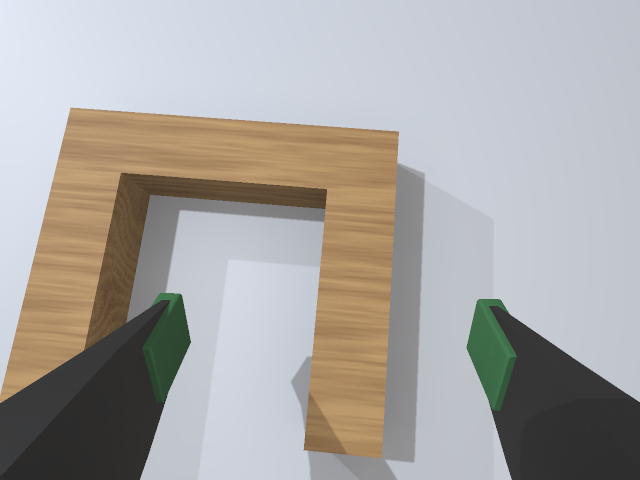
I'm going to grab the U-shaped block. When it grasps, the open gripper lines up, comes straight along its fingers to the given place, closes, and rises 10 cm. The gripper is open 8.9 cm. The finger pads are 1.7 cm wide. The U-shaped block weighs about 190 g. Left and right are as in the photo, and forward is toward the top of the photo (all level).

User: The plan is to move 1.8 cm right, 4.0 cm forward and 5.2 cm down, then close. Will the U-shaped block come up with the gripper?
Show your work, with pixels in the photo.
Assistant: Open fingertips: [269, 234] and [462, 236]
Their height above the table: 1.5 cm
Way in: clear.
The fingers overlap it by 2.7 cm from their tips.
Width at the pads: 3.1 cm
Once gripped, the pads press on it head-on.
Weight: about 190 g
Center of mass: [224, 241]
The pads can hold that.
Answer: Yes.

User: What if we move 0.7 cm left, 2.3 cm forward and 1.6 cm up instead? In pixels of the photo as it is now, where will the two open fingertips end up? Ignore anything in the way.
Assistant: [149, 237] and [459, 242]

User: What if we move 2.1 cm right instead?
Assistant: [254, 318] and [540, 324]

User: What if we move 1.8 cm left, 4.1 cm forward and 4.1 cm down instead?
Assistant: [185, 226] and [388, 229]

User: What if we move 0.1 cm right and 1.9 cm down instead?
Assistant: [209, 320] and [456, 324]

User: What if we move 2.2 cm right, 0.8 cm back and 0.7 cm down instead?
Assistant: [258, 344] and [533, 350]

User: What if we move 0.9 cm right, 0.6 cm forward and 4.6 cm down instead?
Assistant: [245, 306] and [453, 310]
